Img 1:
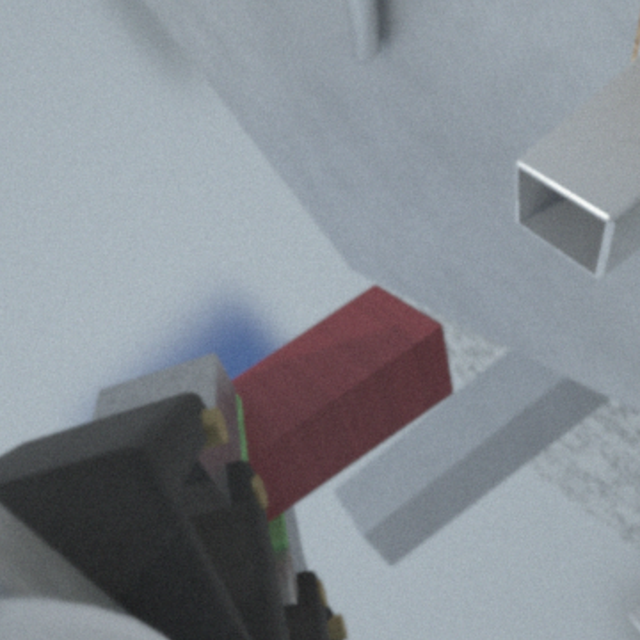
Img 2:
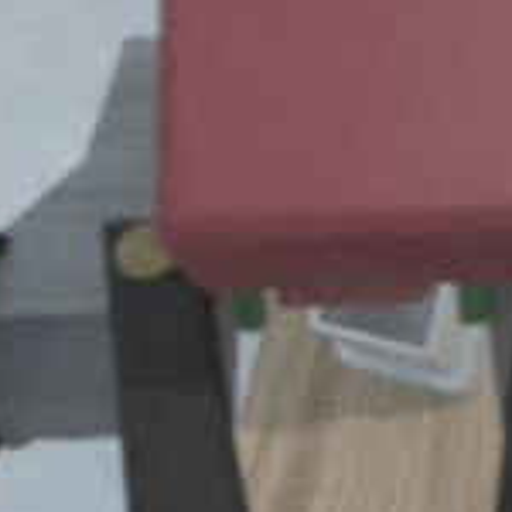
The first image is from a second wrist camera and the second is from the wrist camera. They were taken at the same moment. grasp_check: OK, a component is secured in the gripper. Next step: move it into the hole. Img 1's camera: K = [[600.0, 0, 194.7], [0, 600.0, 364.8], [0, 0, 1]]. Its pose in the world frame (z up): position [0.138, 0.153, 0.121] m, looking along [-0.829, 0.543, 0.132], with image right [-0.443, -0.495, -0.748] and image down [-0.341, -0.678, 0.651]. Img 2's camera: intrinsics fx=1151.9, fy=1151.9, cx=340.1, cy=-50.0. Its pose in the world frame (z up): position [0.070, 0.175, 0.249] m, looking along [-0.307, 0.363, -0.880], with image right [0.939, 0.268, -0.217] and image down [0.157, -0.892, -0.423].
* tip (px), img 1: (416, 336)
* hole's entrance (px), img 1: (557, 222)
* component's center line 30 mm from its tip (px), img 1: (282, 428)
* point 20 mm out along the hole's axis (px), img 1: (466, 297)
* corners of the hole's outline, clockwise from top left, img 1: (518, 167), (606, 222), (595, 275), (518, 222)
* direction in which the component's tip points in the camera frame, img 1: [0.83, -0.55, 0.09]
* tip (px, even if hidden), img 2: (346, 237)
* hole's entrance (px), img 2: (384, 277)
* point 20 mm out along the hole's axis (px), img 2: (357, 252)
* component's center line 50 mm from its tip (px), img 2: (361, 166)
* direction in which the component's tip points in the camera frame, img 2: [-0.02, 0.36, 0.93]
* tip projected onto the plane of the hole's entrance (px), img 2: (389, 278)
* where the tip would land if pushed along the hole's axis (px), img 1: (557, 219)
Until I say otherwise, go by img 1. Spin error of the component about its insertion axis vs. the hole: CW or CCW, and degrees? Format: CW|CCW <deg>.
CCW 17
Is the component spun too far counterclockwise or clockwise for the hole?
Counterclockwise
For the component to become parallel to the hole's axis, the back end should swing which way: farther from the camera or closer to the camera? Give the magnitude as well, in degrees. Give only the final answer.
farther, 14 degrees
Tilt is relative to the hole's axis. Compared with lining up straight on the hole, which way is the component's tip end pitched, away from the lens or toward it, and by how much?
Away from the lens, 14°
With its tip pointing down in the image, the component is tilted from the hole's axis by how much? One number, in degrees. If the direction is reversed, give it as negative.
5
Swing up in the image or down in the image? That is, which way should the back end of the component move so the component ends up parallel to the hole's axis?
down
